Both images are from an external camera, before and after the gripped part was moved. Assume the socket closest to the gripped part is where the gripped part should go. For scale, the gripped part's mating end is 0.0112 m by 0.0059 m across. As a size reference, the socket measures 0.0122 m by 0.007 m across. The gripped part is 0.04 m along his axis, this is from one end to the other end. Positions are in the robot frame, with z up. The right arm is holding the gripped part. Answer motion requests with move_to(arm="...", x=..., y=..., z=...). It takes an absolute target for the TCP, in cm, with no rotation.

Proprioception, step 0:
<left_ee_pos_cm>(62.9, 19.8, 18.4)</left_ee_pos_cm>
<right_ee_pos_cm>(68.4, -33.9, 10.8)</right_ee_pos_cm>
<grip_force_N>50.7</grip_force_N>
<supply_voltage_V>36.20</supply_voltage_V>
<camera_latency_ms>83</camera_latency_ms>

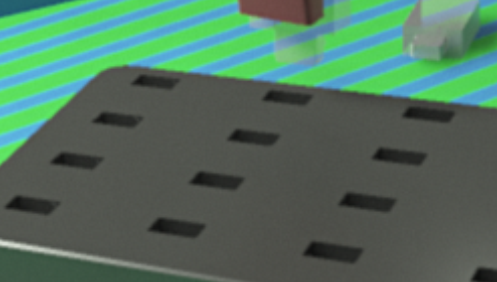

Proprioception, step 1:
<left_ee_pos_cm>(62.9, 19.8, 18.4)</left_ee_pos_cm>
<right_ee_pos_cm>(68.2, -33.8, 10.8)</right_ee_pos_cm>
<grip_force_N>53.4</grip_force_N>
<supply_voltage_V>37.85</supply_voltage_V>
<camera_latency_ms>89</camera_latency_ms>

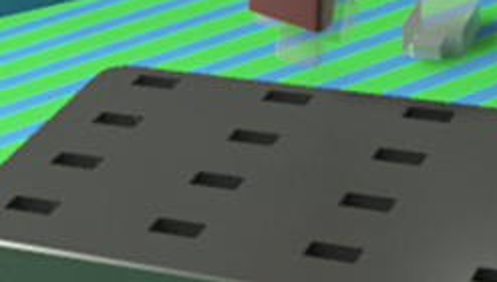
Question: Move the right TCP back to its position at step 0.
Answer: move_to(arm="right", x=68.4, y=-33.9, z=10.8)
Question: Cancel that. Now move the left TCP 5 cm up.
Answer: move_to(arm="left", x=62.9, y=19.8, z=23.4)
